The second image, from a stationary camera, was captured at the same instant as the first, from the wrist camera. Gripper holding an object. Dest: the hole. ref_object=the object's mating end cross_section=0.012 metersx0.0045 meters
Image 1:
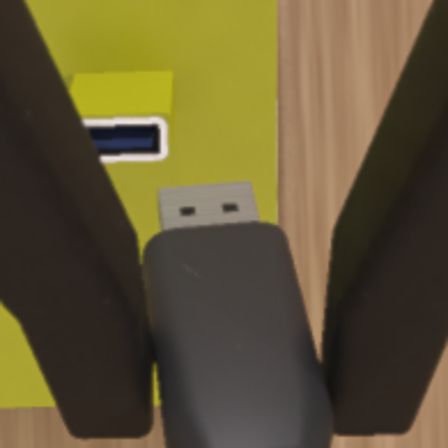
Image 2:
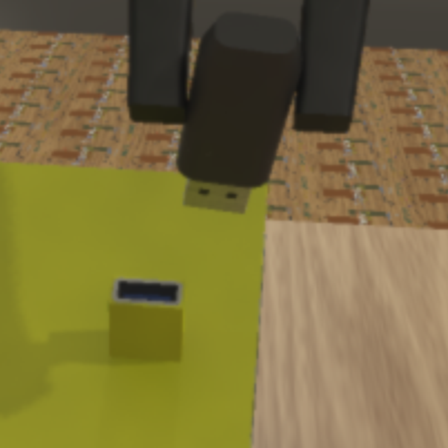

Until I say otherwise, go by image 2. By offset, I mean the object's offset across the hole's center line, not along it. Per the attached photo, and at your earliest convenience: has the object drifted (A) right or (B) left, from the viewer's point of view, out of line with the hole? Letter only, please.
A
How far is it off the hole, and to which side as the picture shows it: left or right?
13 mm to the right
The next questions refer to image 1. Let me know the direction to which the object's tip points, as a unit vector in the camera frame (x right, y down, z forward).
[-0.06, -0.64, 0.76]
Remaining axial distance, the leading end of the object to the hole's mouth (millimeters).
25 mm
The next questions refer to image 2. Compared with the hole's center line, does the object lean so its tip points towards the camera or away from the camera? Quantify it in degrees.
away, 11 deg
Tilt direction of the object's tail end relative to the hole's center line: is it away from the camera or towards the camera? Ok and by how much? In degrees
towards, 11 deg
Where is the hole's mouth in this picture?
(147, 291)
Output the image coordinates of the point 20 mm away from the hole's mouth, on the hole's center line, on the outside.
(147, 223)
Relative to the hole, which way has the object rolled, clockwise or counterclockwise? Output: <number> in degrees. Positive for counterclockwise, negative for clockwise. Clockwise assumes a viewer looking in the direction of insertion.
0
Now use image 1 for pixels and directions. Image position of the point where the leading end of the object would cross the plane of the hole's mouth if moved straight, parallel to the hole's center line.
(205, 123)
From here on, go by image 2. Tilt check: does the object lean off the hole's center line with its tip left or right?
left
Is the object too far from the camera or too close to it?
Too far from the camera, by 1 mm.
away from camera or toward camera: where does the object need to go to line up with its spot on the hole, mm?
toward camera, 1 mm
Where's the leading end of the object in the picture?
(214, 200)
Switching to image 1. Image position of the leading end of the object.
(204, 197)
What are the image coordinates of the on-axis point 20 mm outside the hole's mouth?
(108, 199)
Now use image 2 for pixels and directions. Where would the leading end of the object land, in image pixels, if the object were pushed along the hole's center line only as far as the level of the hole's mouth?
(209, 288)
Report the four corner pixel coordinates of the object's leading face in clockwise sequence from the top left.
(184, 187), (246, 195), (244, 214), (182, 206)
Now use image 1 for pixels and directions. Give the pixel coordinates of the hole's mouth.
(117, 140)
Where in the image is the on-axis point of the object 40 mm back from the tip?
(245, 412)
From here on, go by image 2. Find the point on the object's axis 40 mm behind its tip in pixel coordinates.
(247, 69)
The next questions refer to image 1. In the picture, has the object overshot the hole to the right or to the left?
It has overshot to the right.
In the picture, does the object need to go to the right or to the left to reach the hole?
It needs to go to the left.
